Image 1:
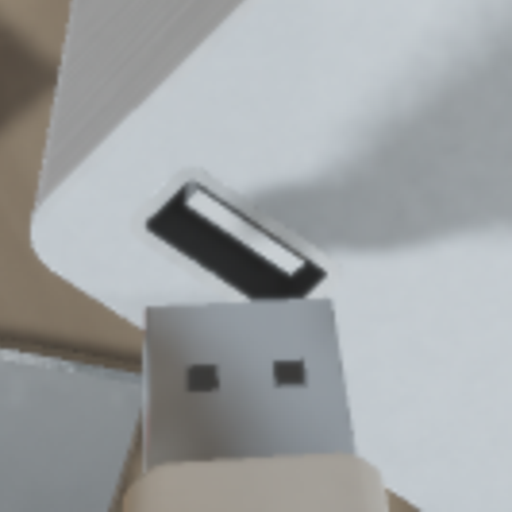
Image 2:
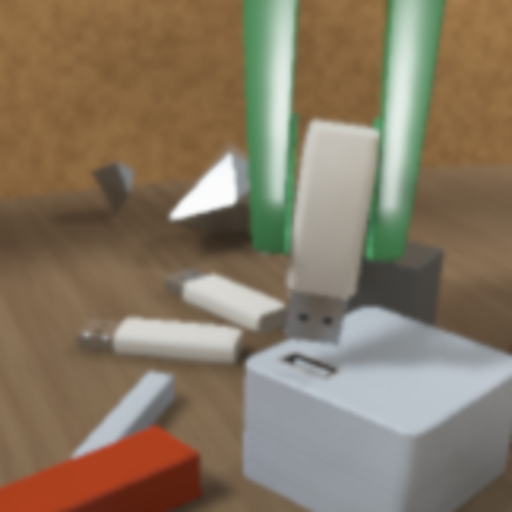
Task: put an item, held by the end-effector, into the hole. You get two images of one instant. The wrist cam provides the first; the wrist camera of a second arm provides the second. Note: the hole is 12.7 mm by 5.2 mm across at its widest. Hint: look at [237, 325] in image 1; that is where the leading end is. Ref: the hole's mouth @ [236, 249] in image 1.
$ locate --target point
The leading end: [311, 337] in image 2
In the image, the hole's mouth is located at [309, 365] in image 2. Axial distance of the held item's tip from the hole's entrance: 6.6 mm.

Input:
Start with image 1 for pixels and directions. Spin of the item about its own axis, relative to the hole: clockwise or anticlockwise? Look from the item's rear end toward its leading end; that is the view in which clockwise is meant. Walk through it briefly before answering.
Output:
Across its leading end, its midline runs from [143, 330] to [329, 320]
Matched to the hole, that would run from [166, 284] to [306, 364]
So it's rolled about 38° anticlockwise
Answer: anticlockwise
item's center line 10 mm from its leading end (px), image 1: [249, 468]
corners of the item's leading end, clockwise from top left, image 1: [144, 303], [332, 294], [327, 346], [143, 356]
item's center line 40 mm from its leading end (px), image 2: [339, 163]
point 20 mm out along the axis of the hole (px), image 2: [315, 281]
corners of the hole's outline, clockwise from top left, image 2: [280, 359], [295, 352], [339, 370], [325, 377]
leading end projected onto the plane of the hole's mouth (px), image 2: [310, 364]
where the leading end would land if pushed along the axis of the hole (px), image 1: [238, 248]
